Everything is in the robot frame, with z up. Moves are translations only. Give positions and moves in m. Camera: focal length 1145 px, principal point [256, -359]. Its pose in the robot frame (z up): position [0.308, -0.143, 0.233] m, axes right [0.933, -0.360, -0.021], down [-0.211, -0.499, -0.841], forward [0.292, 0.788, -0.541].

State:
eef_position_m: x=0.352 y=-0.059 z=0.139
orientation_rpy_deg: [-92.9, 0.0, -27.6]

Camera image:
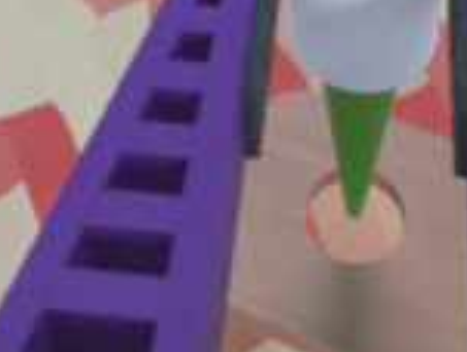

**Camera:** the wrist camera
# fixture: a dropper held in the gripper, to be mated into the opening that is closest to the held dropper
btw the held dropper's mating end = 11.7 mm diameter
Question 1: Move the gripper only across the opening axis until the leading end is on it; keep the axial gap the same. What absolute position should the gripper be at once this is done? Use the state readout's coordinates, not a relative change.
x=0.352 y=-0.059 z=0.139

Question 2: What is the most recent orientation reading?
[-92.9, 0.0, -27.6]

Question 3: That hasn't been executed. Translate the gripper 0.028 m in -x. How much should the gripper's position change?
x=-0.028 y=0.000 z=0.000
